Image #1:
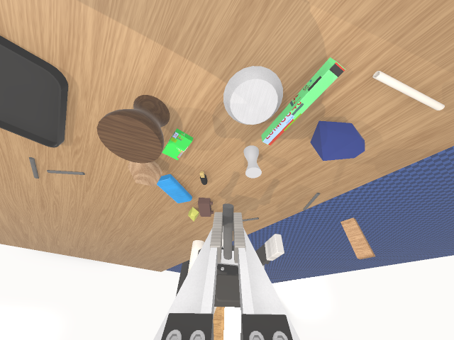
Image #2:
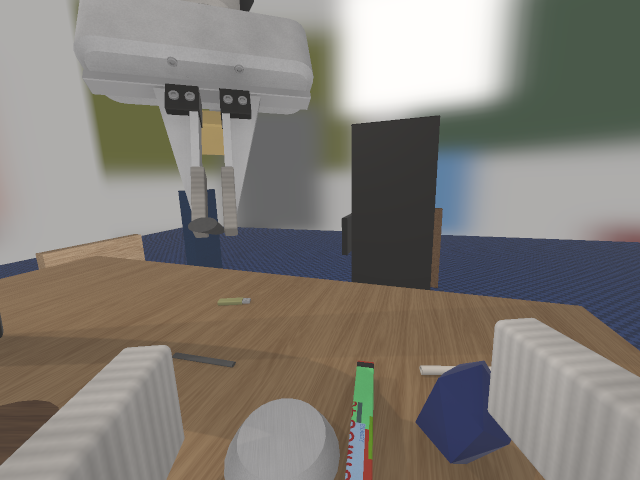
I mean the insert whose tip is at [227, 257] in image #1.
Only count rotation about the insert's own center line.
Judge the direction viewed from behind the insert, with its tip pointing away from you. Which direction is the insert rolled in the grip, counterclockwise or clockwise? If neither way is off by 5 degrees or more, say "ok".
clockwise
